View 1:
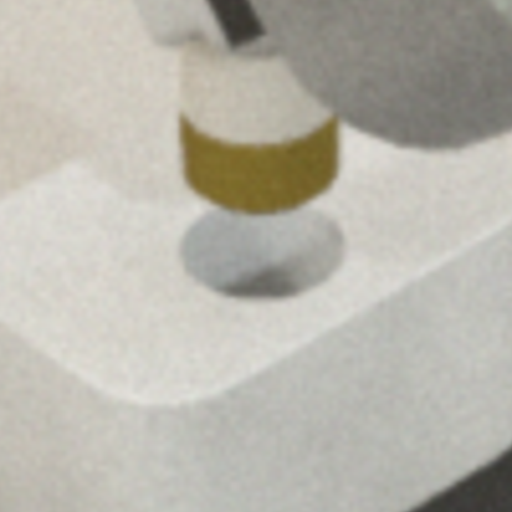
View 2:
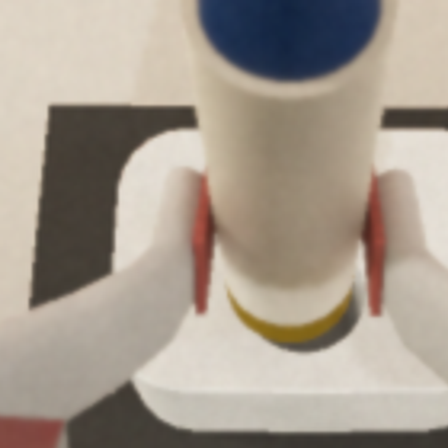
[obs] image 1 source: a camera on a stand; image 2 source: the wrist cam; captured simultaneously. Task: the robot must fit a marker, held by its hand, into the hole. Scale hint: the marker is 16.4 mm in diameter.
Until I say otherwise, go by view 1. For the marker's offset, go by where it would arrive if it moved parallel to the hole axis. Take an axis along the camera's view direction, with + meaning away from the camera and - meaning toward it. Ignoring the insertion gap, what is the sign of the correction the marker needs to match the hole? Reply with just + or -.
+
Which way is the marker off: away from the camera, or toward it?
toward
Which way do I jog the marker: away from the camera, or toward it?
away
